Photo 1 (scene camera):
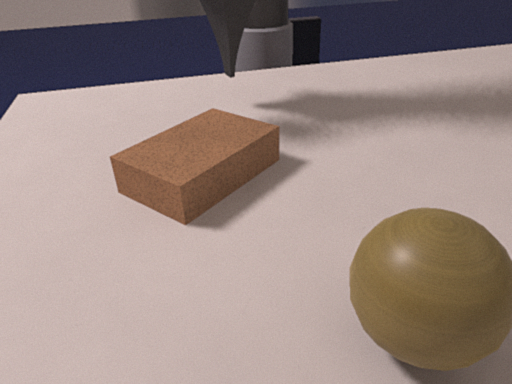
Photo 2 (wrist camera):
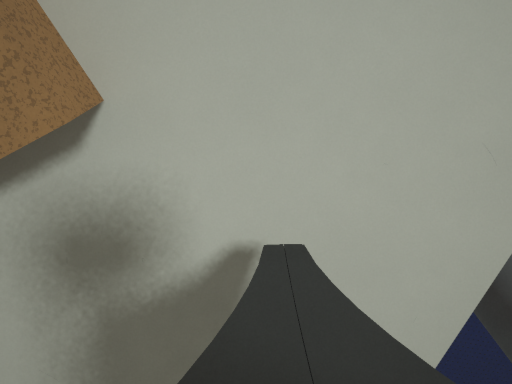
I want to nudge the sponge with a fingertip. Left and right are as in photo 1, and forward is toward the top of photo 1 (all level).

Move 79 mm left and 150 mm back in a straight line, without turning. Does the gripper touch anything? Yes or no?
No
